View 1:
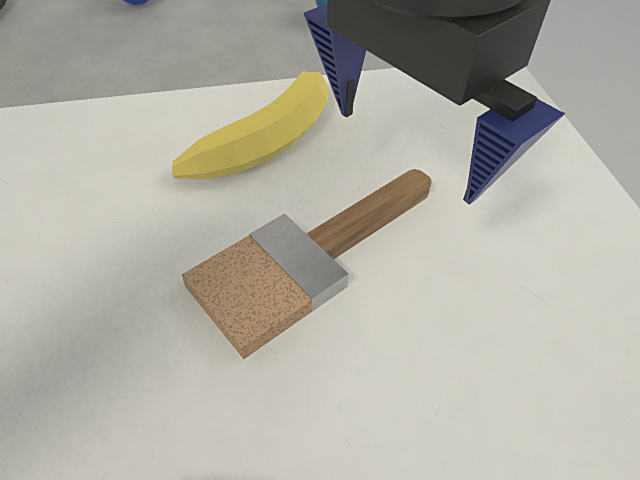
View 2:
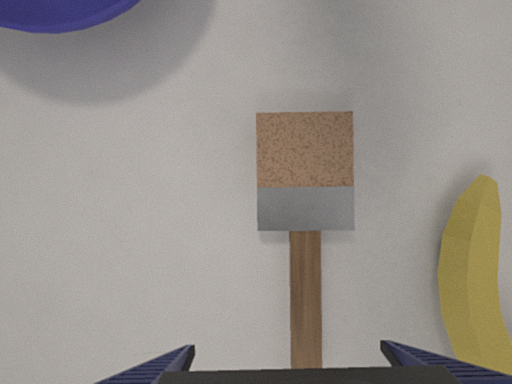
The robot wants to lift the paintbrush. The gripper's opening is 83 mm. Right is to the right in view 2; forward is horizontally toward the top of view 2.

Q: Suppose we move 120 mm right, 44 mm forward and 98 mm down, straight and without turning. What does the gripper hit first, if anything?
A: The banana
